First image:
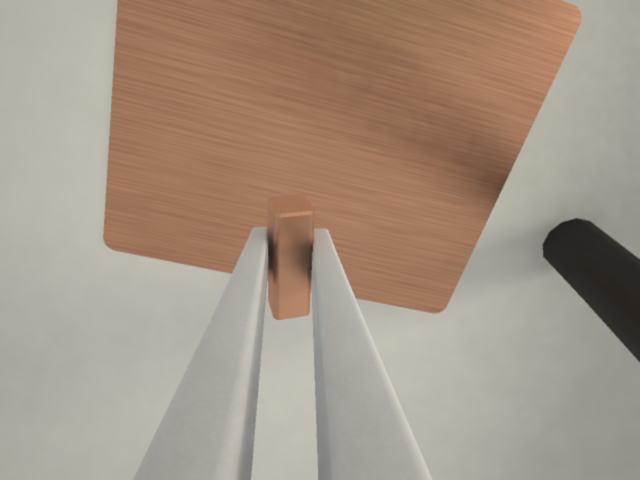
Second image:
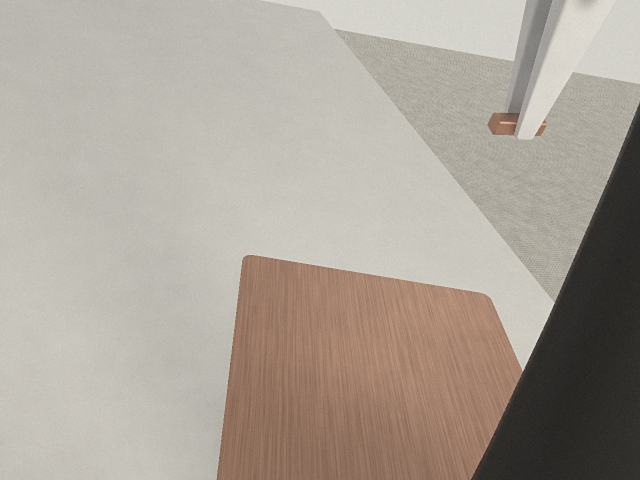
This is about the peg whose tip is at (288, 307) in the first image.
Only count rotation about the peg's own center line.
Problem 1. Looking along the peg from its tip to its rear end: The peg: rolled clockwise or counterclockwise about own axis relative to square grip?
clockwise

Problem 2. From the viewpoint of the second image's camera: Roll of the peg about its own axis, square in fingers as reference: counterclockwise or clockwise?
clockwise

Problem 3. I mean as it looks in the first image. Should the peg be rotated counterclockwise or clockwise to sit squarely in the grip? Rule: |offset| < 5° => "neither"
clockwise

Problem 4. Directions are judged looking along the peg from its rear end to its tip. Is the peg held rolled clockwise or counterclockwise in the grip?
counterclockwise
